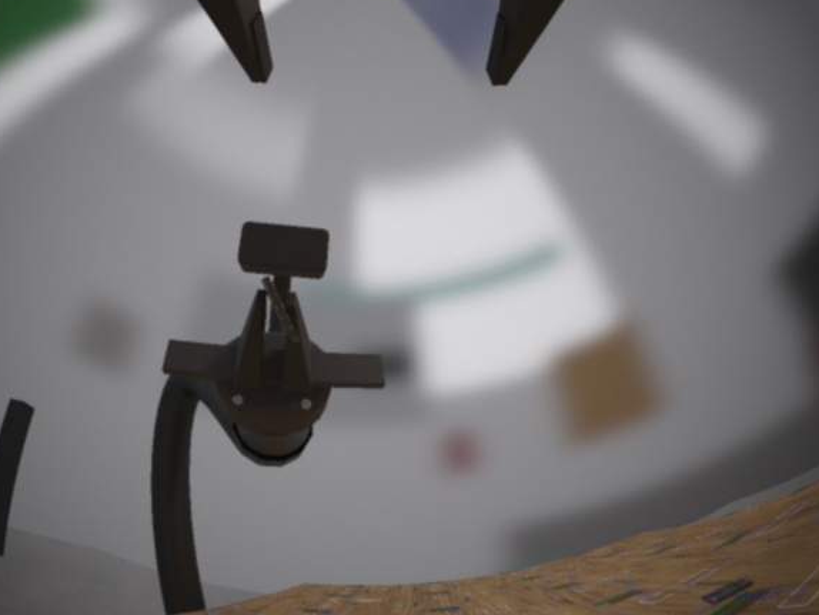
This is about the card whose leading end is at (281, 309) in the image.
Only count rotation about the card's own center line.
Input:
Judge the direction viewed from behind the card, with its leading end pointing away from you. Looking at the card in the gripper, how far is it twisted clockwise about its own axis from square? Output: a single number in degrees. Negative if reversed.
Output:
+29.4
